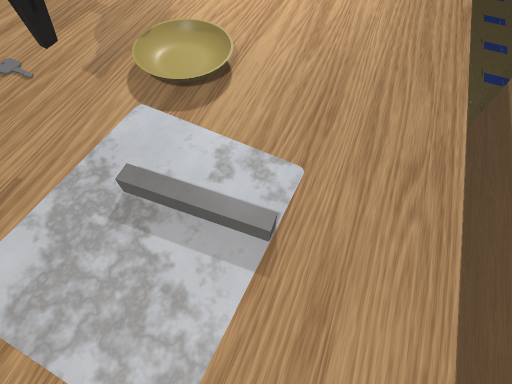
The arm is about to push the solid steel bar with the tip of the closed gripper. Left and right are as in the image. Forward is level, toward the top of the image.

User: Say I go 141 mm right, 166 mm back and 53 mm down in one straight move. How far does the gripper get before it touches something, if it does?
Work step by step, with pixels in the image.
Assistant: Path of the gripper's tip: [49, 44] to [189, 231]
Height above the table: 82 mm to 29 mm
Nothing is in the way.
Answer: All the way
